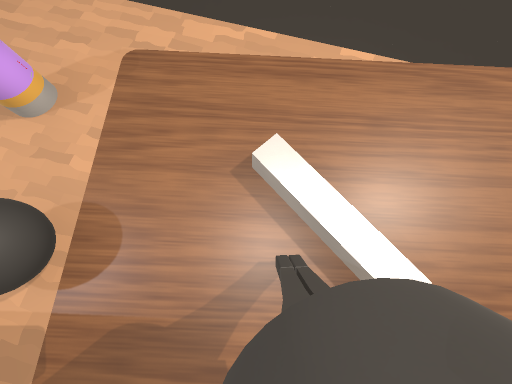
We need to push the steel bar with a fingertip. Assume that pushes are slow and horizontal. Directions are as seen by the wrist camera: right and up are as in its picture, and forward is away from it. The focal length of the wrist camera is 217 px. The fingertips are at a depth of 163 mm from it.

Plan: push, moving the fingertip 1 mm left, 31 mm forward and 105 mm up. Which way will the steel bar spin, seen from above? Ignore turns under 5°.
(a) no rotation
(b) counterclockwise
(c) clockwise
c

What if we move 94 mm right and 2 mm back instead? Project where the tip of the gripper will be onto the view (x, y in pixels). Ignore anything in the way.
(415, 262)

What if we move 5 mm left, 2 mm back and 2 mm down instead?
(281, 264)
